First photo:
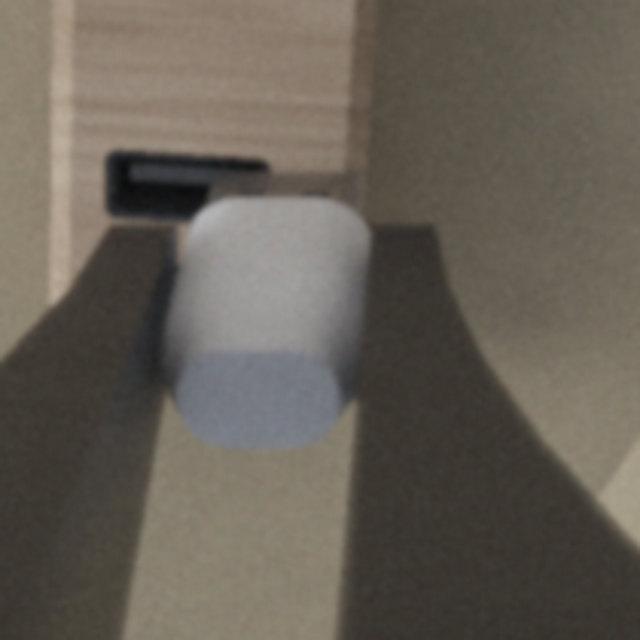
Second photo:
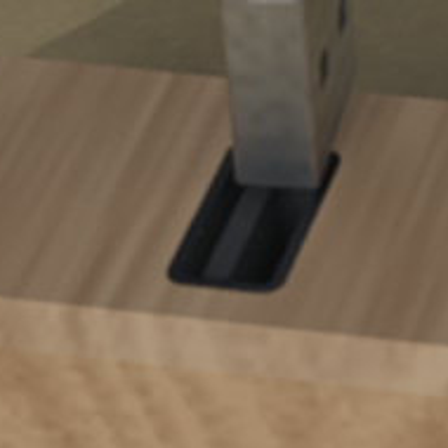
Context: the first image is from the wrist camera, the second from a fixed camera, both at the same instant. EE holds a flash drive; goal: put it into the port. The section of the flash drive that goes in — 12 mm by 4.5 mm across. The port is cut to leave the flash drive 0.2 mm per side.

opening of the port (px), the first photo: (187, 188)
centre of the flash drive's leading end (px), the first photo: (288, 196)
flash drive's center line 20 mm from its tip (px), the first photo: (273, 293)
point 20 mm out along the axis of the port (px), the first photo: (162, 284)
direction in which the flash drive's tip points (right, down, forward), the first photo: [0.00, -0.37, 0.93]
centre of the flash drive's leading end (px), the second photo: (297, 128)
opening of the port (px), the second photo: (255, 215)
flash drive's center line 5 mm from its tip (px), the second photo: (292, 49)
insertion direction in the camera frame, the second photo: [-0.03, 0.78, 0.62]
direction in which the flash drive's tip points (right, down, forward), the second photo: [-0.03, 0.78, 0.62]
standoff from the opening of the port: 0.1 mm
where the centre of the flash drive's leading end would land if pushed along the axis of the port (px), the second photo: (298, 131)
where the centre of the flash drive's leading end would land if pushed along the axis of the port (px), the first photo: (288, 195)
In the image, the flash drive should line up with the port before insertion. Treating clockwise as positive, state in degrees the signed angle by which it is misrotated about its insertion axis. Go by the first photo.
-4°
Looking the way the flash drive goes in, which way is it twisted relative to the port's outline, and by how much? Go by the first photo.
Counterclockwise, 4°
